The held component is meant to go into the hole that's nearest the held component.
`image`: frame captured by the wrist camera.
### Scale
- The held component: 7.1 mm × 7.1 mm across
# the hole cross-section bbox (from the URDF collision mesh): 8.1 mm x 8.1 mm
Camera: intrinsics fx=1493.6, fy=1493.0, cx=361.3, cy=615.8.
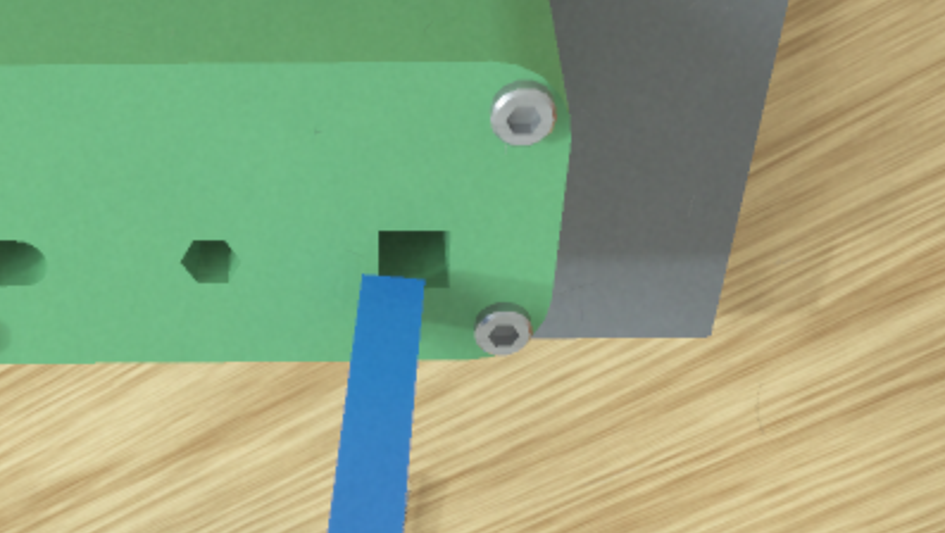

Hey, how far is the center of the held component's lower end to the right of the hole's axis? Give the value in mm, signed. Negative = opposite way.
-2.8

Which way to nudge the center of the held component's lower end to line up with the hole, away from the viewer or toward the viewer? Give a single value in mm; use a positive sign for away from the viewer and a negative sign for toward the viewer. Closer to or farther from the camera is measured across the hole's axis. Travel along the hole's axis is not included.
-3.7

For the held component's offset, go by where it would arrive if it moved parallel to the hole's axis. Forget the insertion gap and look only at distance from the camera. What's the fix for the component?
Move it toward the camera.

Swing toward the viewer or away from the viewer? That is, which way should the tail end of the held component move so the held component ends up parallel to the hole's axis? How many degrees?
Away, 4°

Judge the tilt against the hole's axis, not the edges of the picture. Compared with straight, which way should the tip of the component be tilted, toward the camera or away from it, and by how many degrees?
Toward the camera, 4°

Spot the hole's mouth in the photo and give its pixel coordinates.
[414, 260]

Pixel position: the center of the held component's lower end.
[391, 302]

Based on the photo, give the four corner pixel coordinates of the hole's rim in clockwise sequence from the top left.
[378, 231], [451, 230], [448, 288], [378, 288]

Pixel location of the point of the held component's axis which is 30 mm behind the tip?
[372, 476]

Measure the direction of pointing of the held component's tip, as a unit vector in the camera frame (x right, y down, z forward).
[0.08, -0.73, 0.68]

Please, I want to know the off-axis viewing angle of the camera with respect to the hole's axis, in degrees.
38°

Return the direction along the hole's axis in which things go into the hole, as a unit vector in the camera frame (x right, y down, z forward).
[-0.01, -0.78, 0.63]

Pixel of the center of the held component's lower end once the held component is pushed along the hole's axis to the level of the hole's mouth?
[390, 287]

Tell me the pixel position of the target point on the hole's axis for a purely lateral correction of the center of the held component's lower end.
[415, 275]

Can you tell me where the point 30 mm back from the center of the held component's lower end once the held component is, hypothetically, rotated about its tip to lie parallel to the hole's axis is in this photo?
[398, 490]
